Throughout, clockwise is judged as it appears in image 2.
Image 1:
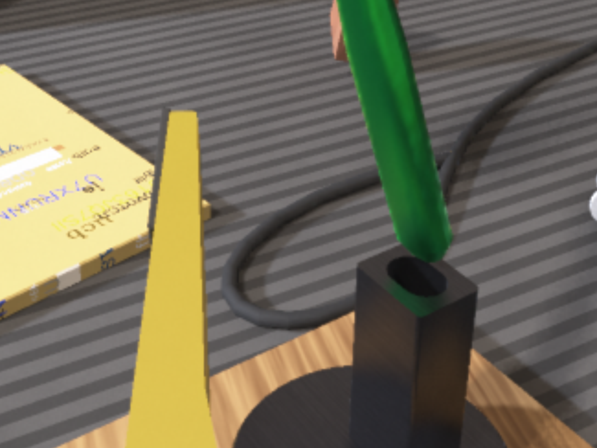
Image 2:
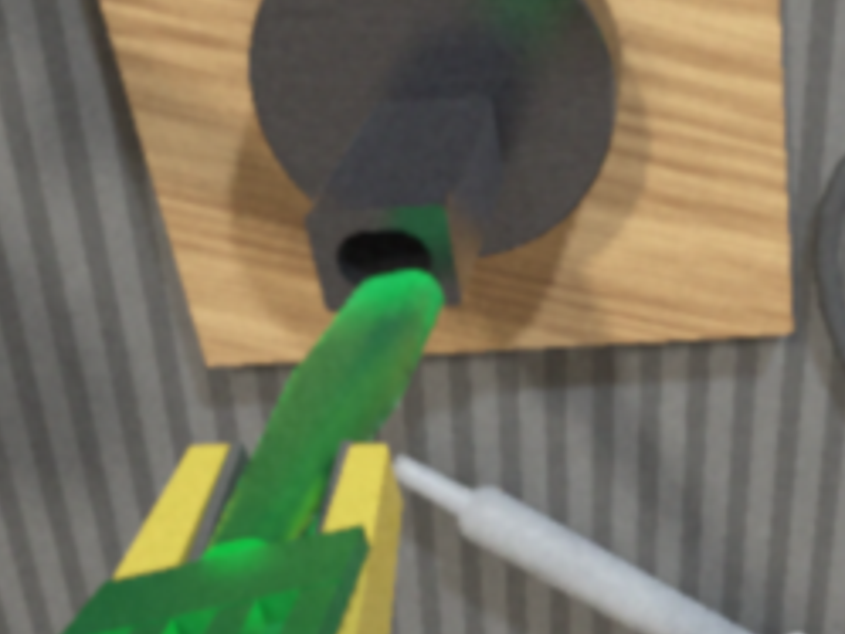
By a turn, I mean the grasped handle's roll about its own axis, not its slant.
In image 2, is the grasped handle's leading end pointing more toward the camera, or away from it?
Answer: Away
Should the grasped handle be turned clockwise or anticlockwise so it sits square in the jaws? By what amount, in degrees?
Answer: Clockwise, 11 degrees
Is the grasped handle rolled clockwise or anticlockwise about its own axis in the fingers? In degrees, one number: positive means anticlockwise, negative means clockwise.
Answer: +11
